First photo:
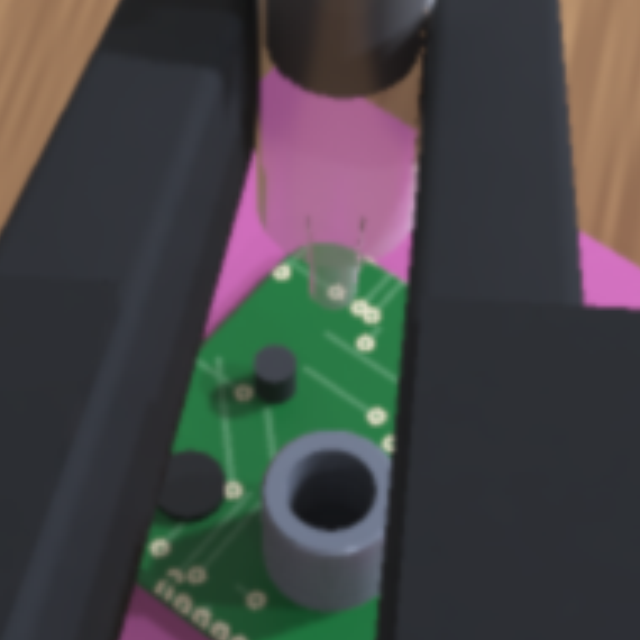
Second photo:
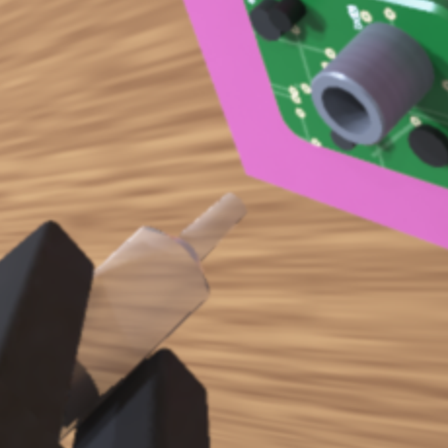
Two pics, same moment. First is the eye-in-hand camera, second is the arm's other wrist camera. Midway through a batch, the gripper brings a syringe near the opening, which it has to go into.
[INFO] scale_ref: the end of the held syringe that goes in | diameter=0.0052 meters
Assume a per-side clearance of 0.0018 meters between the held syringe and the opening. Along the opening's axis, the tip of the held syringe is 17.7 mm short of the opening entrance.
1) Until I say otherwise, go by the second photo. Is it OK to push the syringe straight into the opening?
Not yet. Move the syringe 1.8 mm right and 11.0 mm closer to the camera. Then push it straight in.
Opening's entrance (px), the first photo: [330, 489]
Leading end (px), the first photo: [332, 290]
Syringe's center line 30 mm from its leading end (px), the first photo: [341, 88]
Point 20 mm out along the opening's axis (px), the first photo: [330, 381]
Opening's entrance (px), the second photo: [345, 110]
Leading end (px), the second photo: [236, 203]
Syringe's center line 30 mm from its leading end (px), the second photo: [98, 335]
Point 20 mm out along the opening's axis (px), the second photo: [259, 198]
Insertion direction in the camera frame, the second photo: [0.68, -0.67, 0.31]
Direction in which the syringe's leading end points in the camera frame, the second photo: [0.70, -0.66, 0.29]
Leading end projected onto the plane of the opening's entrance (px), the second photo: [310, 129]
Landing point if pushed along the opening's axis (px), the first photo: [332, 389]
